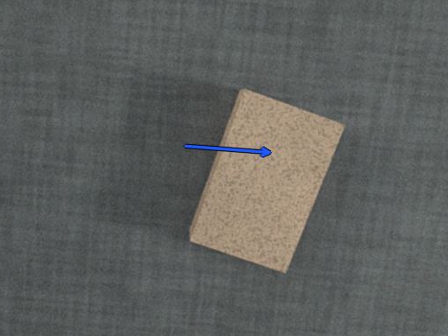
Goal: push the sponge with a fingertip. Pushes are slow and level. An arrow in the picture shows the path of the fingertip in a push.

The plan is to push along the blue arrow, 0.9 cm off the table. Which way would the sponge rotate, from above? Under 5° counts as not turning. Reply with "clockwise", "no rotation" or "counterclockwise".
clockwise
